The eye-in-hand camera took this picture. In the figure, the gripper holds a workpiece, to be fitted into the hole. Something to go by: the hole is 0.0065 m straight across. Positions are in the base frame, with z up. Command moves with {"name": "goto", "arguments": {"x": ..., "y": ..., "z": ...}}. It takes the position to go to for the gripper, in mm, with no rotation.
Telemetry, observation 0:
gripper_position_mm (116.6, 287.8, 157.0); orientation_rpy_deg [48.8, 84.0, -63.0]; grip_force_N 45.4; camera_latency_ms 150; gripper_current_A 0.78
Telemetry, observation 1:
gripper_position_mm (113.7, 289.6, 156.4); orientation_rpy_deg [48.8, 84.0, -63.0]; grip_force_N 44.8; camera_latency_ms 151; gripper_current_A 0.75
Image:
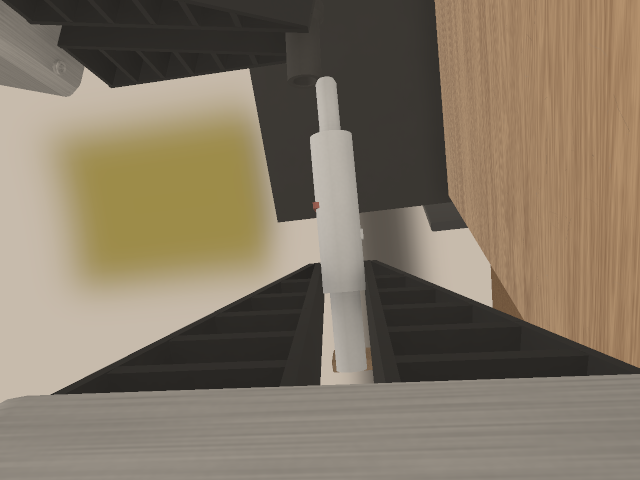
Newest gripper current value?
0.75 A

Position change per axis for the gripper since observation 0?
(-2.9, 1.8, -0.6)

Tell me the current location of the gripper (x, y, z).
(113.7, 289.6, 156.4)
